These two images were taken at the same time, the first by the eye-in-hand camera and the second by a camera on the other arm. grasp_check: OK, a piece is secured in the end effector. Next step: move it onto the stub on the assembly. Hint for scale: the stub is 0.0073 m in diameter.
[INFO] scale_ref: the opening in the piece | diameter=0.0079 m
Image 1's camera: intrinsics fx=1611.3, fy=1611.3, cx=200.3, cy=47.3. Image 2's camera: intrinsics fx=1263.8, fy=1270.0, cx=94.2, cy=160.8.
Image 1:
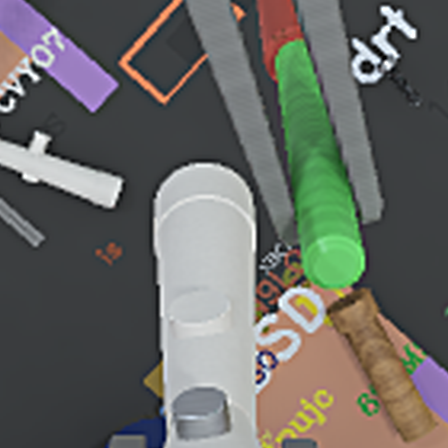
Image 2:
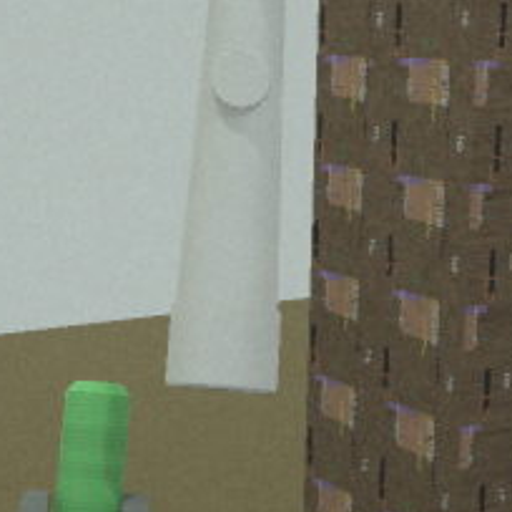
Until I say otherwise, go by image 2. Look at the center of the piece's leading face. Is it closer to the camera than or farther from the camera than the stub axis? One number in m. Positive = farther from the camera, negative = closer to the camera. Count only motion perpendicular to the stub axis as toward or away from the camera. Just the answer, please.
-0.0115
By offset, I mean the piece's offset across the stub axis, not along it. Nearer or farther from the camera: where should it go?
farther
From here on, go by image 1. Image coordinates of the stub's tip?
(334, 268)
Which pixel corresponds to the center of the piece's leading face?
(204, 206)
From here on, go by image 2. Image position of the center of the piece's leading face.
(220, 389)
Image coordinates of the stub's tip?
(99, 382)
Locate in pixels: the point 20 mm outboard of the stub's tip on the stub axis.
(115, 205)
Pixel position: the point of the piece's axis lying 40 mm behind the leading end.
(246, 13)
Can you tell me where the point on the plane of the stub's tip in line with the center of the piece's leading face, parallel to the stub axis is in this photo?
(220, 391)
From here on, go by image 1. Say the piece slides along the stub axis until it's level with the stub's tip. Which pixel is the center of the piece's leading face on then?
(204, 205)
